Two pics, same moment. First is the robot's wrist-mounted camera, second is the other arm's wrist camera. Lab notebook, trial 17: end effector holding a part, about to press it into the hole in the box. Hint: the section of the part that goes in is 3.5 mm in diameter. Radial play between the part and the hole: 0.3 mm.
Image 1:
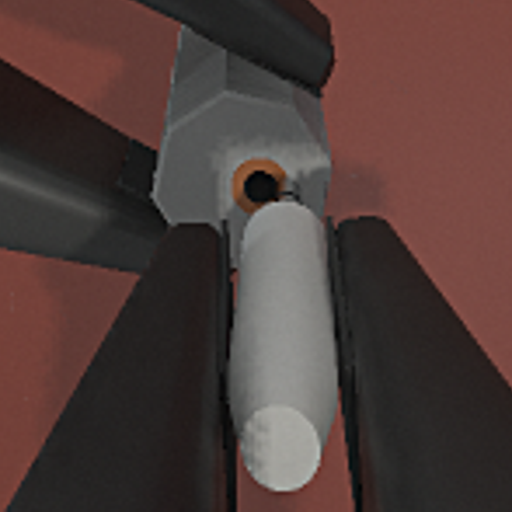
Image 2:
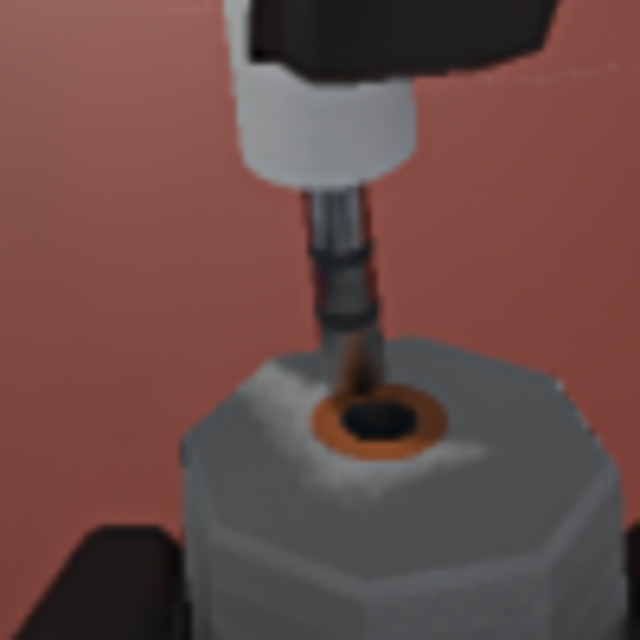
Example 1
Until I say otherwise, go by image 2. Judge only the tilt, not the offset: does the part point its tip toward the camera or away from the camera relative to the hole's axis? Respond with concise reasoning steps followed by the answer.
Tip at [355, 383]
10 mm back along its center line: [336, 211]
If it were straight, that would be at [347, 202]
The difference has a component of 7.7 px toward the camera
At about 8.55 px/mm, that's 7.7 / 8.55 = 0.9 mm
Its rear end leans asin(0.9 / 10) = 5° that way, so its tip points away from the camera
Answer: Away

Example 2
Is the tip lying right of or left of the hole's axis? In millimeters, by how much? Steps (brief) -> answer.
Tip at [355, 383], hole at [379, 421]
Gap along the axis ≈ 0.3 mm
Pushed straight in, it lands at [355, 388]
Its miss has a component of 21.8 px left
Scale that way ≈ 18.84 px/mm
Offset = 21.8 / 18.84 = 1.2 mm
Answer: Left, 1.2 mm

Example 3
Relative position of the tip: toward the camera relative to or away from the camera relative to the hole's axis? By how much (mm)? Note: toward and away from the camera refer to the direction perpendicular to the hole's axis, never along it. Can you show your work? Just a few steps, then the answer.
Image 2: tip at [355, 383], hole at [379, 421]
Image 1: tip at [287, 191], hole at [260, 187]
Let g be the gap along the axis, d the offset away from image 2's camera, and s the offset to the right in image 2
s ≈ -1.2 mm
In image 2 it looks 1.8 mm out along the axis: 0.86 g + 0.51 d = 1.8
In image 1 it looks 3.3 mm across the axis (right is positive): 0.89 d - 0.46 s = 3.3
Solving: g = 0.3 mm, d = 3.1 mm
Answer: Away, 3.1 mm
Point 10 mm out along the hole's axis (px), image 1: [262, 233]
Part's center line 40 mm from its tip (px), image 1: [281, 398]
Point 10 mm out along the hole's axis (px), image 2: [370, 234]
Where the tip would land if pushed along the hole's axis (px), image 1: [287, 190]

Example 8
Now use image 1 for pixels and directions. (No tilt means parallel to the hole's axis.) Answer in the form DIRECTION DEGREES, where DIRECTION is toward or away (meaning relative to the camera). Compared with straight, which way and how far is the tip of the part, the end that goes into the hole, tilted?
away 5

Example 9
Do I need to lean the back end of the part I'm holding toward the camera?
No.

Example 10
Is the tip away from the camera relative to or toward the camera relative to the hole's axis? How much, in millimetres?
Away, 0.5 mm
